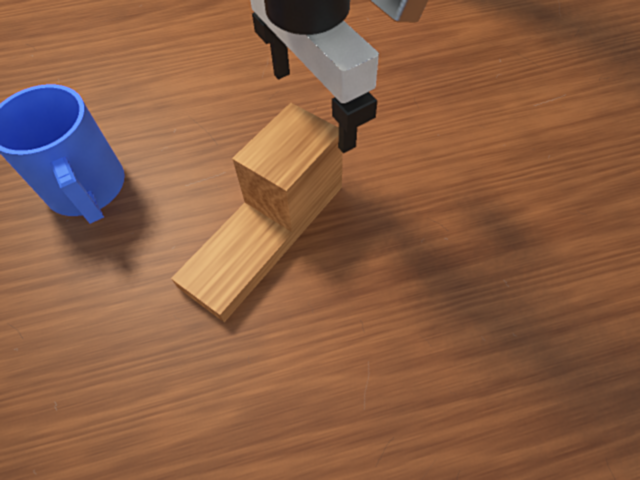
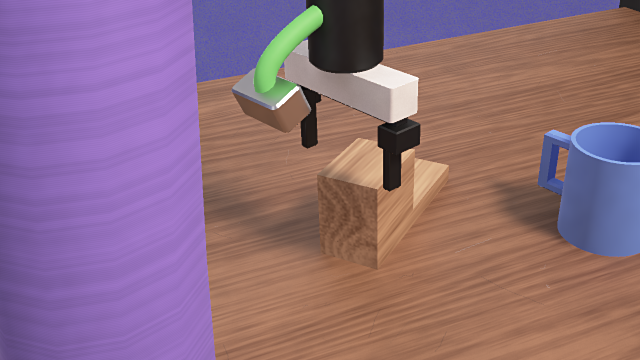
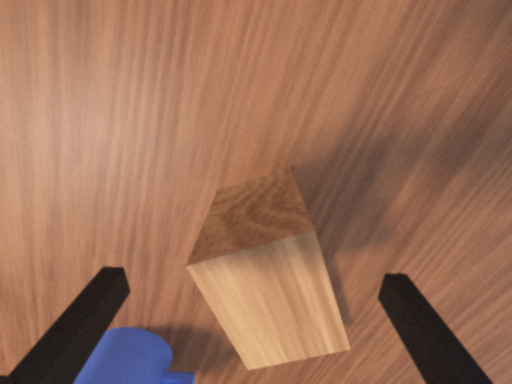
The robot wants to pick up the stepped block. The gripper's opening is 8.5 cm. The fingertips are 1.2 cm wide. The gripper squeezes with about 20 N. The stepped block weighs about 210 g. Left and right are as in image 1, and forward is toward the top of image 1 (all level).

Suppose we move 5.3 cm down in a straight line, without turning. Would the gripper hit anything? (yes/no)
no
